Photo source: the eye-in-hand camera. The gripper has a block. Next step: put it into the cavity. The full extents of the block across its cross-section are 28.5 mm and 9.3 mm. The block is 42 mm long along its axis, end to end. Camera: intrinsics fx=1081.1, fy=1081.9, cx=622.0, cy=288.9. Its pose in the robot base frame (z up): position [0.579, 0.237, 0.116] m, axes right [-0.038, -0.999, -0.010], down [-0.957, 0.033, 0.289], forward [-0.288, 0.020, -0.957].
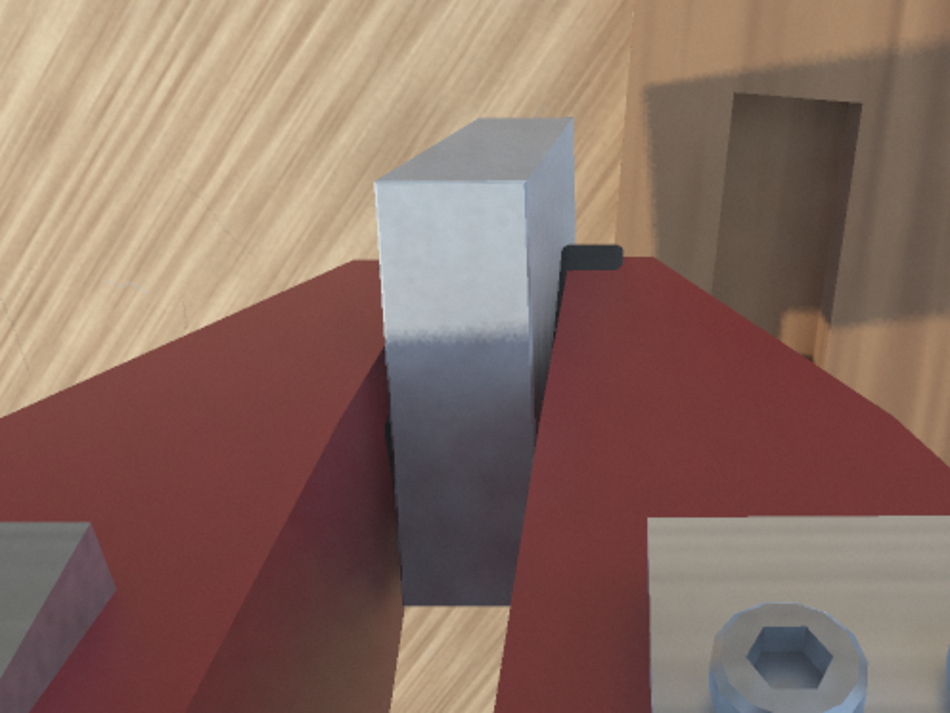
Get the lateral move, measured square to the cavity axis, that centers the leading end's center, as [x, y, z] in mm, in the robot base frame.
[-2.8, -26.7, 0.0]

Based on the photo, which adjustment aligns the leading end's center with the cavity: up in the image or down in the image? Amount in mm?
1.8 mm down

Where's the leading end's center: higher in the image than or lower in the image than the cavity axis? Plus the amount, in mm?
1.8 mm higher

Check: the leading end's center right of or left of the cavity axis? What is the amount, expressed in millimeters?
26.8 mm left

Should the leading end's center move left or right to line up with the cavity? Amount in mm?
26.8 mm right

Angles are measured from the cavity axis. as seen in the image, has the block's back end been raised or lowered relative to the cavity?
it's been raised.

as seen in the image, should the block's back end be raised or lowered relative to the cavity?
it should be lowered.

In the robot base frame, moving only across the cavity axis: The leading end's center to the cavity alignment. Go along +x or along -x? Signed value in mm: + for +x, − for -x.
-2.8

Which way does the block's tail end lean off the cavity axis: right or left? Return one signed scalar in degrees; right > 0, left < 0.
-1

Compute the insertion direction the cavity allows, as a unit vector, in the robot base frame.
[0.00, 0.00, -1.00]

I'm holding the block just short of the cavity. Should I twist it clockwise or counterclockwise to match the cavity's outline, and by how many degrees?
Clockwise, 5 degrees.

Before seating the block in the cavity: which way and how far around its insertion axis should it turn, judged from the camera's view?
clockwise 5°

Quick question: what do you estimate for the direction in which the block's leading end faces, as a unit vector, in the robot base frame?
[-0.05, -0.01, -1.00]

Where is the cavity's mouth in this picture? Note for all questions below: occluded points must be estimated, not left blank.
(779, 246)

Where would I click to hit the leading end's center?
(530, 260)

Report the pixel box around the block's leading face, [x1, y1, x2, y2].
[478, 117, 579, 394]

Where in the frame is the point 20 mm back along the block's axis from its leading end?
(505, 313)

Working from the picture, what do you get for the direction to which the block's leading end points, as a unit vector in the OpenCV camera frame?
[0.02, -0.25, 0.97]

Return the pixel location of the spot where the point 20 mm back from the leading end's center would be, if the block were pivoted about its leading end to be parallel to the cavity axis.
(508, 323)

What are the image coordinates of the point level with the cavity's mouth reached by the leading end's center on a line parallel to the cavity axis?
(540, 230)
